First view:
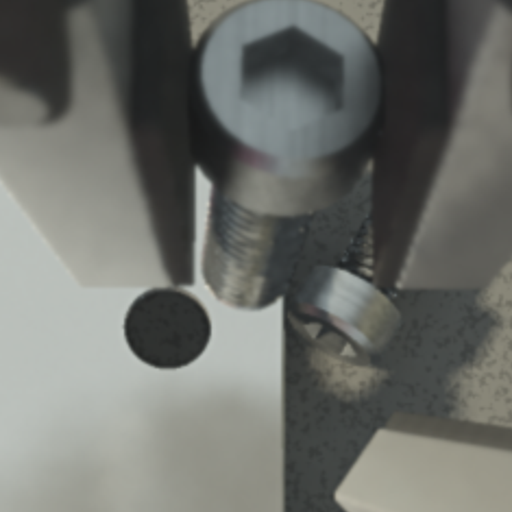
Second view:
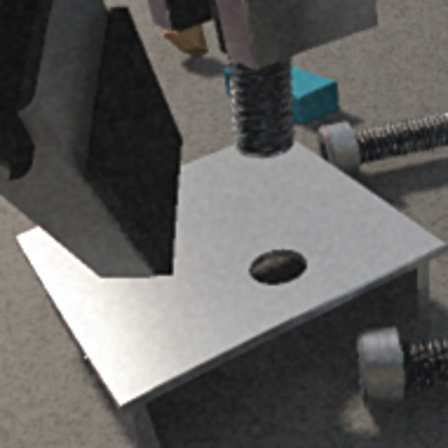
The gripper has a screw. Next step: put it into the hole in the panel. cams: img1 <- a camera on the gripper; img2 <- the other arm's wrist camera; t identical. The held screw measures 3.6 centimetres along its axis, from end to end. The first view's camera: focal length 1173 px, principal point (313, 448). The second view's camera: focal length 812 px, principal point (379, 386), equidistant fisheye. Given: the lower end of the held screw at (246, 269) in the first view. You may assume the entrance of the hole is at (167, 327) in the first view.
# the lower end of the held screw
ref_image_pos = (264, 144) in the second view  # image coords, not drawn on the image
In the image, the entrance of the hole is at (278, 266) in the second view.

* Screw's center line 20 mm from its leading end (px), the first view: (267, 180)
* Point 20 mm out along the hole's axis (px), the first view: (163, 274)
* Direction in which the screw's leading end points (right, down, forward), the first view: [-0.15, 0.25, 0.96]
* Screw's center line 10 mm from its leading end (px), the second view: (261, 89)
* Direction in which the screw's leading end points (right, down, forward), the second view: [-0.03, 0.69, 0.72]
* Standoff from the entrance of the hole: 32 mm
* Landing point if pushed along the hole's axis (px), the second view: (286, 297)
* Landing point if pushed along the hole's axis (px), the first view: (237, 355)
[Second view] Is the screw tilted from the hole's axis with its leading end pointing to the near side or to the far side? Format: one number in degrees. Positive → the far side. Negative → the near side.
2
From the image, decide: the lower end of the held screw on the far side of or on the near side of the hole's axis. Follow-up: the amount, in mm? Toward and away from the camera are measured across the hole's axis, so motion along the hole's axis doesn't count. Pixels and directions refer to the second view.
10 mm to the near side
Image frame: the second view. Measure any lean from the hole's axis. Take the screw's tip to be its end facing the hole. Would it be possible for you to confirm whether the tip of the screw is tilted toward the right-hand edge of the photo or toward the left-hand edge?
It is tilted toward the left-hand edge.
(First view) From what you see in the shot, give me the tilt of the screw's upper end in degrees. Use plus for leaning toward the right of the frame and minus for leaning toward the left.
3°
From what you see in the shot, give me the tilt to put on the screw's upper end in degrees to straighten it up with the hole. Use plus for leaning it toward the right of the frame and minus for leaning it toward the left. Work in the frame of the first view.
-3°
